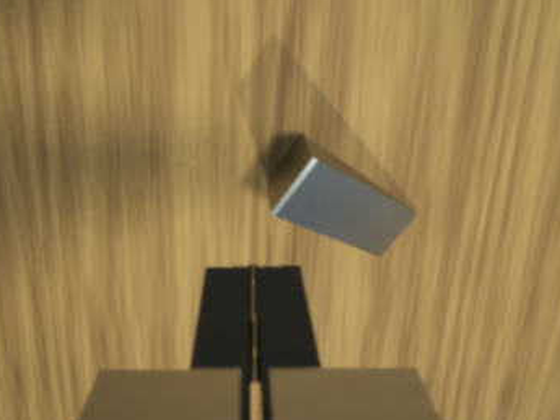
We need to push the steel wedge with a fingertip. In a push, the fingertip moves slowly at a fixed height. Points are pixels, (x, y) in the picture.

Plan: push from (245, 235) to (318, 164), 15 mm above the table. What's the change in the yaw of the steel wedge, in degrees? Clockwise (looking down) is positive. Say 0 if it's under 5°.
43
